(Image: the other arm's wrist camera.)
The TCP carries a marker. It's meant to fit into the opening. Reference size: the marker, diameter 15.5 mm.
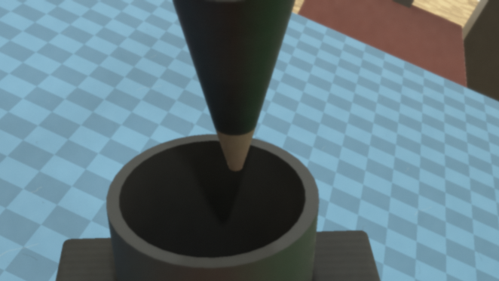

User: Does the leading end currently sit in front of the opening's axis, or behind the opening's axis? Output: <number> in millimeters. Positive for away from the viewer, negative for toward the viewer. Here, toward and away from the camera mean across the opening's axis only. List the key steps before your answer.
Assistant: Leading end at [235, 166], opening at [211, 193]
Gap along the axis ≈ 0.2 mm
Pushed straight in, it lands at [235, 167]
Its miss has a component of 25.3 px away from the viewer
Scale that way ≈ 5.48 px/mm
Offset = 25.3 / 5.48 = 4.6 mm
So: 4.6

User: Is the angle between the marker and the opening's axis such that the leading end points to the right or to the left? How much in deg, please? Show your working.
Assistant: Leading end at [235, 166]
10 mm back along its center line: [235, 90]
If it were straight, that would be at [235, 90]
The difference has a component of 0.4 px to the left
At about 9.57 px/mm, that's 0.4 / 9.57 = 0.0 mm
Its rear end leans asin(0.0 / 10) = 0° that way
So: 0°

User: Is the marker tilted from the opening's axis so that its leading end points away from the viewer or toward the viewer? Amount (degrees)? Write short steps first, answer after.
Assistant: If it were straight, the marker would be seen about 53° from end-on
It's seen about 53° from end-on
Its rear end leans 53 - 53 = 0°
So: 0°
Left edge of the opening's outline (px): [119, 195]
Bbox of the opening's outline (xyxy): [119, 140, 305, 257]
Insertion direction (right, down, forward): [0.08, 0.75, 0.65]
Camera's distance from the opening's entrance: 8.2 cm
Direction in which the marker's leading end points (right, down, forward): [0.09, 0.75, 0.66]
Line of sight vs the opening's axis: 51°
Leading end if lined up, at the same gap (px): [211, 192]
